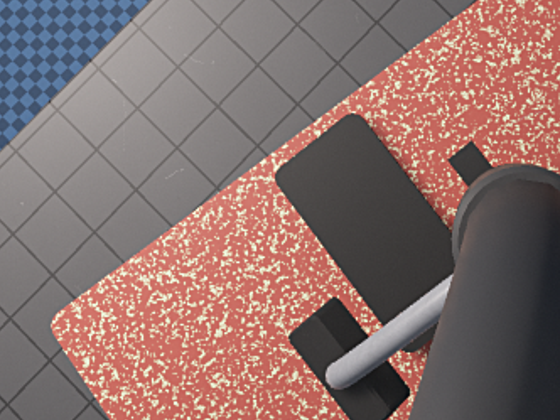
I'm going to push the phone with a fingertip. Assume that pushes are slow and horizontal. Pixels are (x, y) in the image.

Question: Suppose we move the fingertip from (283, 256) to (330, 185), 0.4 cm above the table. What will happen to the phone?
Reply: It slides, and turns clockwise by about 25° (seen from above).
